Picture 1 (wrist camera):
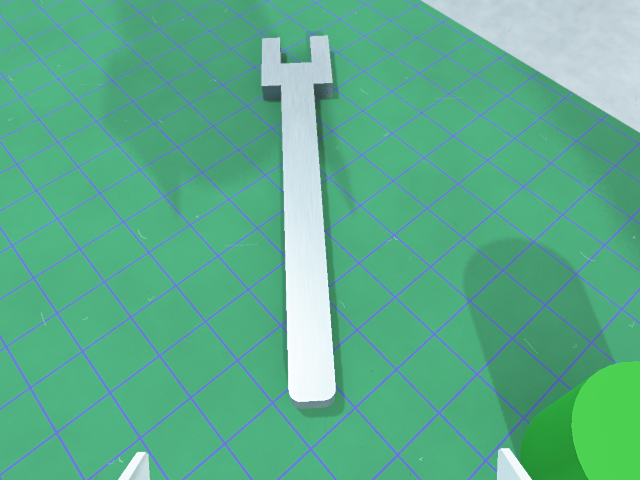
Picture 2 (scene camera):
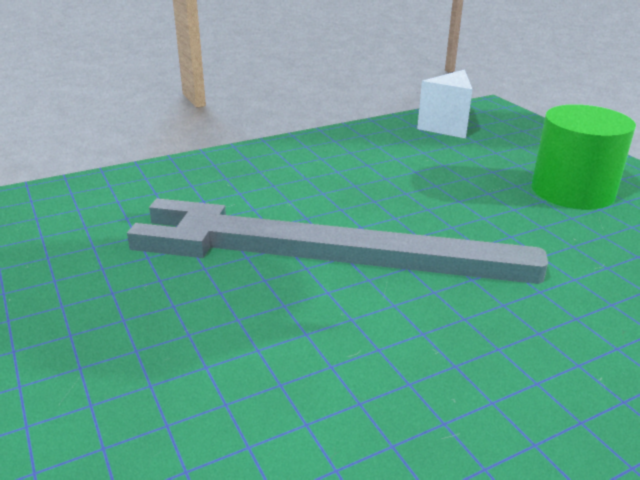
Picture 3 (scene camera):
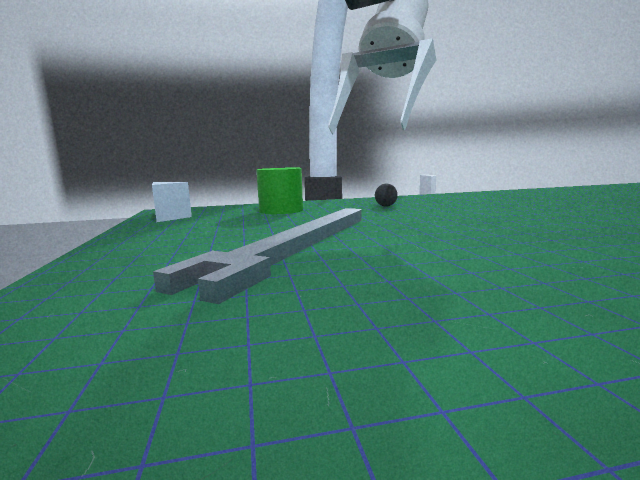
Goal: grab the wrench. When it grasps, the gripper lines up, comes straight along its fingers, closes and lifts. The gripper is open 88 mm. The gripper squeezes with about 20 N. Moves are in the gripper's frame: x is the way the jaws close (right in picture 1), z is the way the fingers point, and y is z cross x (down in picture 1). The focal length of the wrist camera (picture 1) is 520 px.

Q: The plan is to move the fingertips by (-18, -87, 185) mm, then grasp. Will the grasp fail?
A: No
